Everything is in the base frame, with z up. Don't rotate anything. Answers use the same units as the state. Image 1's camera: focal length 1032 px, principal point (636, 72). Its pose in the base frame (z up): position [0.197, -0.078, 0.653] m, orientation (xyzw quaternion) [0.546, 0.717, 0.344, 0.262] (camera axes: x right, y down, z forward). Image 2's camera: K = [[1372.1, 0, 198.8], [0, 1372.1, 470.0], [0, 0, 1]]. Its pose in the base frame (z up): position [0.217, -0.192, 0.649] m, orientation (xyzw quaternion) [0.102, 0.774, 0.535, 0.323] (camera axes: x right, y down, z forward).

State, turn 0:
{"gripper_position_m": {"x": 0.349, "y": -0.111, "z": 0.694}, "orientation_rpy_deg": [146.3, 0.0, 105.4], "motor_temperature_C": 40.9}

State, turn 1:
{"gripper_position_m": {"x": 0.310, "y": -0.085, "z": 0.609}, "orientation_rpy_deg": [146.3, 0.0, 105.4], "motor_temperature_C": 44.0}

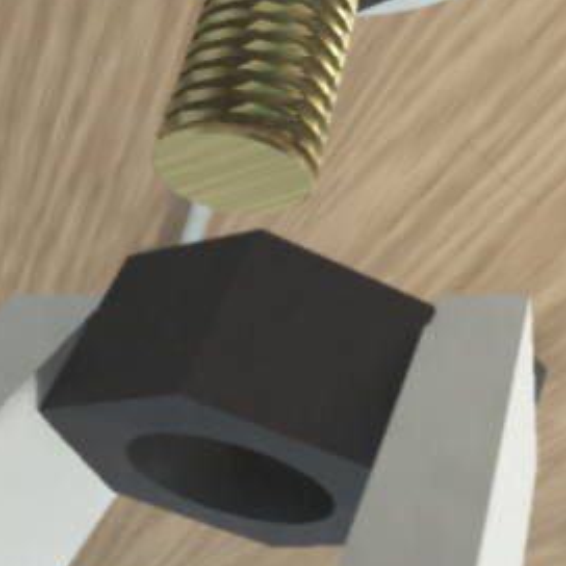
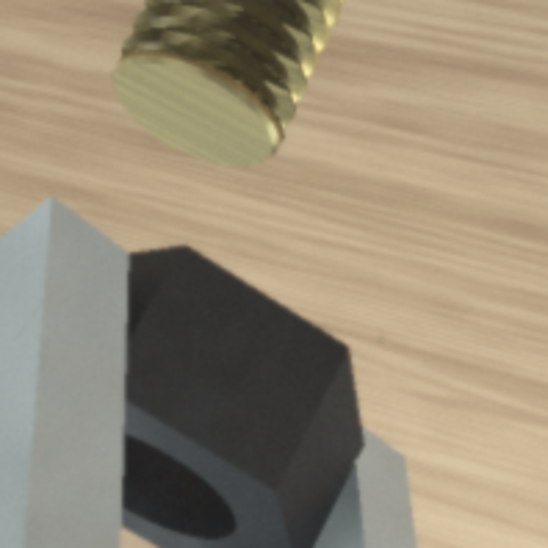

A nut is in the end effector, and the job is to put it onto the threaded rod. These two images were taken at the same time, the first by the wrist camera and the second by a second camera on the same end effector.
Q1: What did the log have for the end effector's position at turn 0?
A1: {"x": 0.349, "y": -0.111, "z": 0.694}
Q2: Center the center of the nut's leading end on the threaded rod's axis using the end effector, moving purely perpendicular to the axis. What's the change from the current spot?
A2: {"x": 0.007, "y": -0.012, "z": 0.000}
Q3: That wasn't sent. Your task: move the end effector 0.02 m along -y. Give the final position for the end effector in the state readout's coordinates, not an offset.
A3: {"x": 0.310, "y": -0.105, "z": 0.609}
